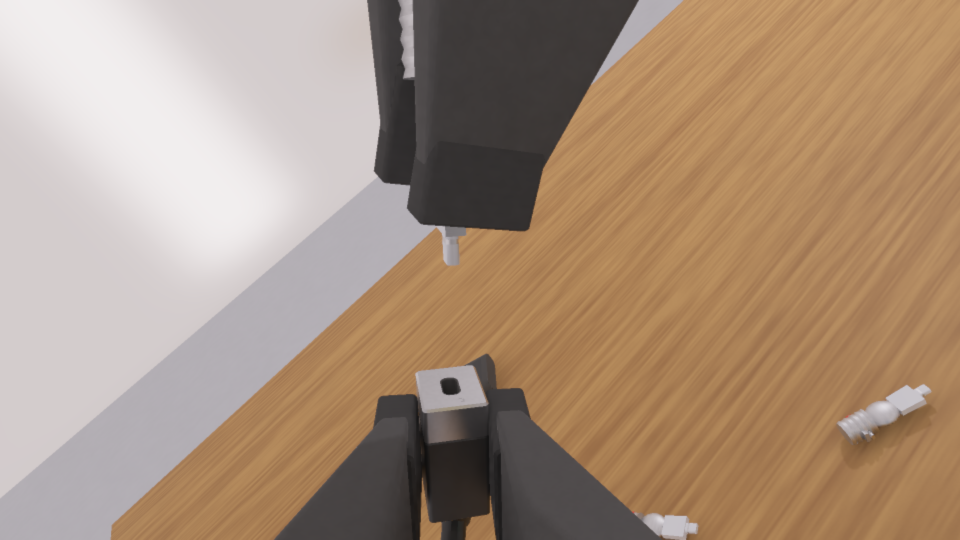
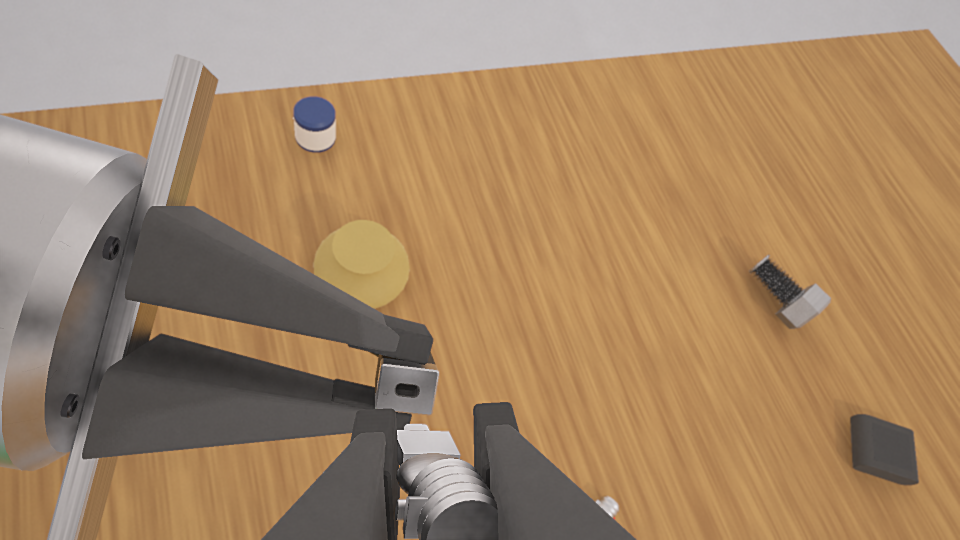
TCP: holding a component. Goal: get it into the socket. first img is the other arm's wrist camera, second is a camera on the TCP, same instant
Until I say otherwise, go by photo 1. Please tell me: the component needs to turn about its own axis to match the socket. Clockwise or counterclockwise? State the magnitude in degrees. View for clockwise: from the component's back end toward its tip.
clockwise, 2°
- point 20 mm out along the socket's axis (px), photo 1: (445, 282)
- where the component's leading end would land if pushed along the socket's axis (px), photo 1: (456, 383)
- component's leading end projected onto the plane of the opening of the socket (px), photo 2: (409, 395)
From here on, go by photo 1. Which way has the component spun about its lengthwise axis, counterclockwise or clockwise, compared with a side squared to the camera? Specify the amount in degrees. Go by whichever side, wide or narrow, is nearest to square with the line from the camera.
counterclockwise, 9°
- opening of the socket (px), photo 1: (450, 386)
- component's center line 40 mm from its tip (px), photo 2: (462, 529)
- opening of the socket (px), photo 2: (407, 390)
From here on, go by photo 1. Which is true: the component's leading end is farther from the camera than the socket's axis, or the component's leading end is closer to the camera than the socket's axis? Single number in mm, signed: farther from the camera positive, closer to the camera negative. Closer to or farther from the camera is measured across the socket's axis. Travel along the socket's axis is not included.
0.8
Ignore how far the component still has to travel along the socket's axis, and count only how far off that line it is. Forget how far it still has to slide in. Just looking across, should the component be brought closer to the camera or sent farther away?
closer
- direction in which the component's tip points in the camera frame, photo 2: [-0.27, -0.11, 0.96]
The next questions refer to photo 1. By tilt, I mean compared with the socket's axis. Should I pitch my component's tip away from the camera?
Yes.
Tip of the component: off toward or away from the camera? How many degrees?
Toward, 6°
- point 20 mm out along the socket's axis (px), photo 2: (412, 417)
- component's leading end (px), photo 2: (415, 428)
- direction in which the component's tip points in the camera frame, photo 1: [0.04, 0.97, 0.25]
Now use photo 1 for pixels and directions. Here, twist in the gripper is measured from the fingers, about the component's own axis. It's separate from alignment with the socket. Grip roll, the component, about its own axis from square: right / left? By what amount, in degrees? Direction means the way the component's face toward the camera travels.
left, 9°
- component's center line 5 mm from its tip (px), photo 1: (450, 233)
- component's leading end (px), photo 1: (451, 262)
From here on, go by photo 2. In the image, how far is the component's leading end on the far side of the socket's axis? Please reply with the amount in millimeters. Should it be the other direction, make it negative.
1.3
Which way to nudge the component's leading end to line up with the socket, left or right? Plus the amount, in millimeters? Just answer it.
left, 0.3 mm
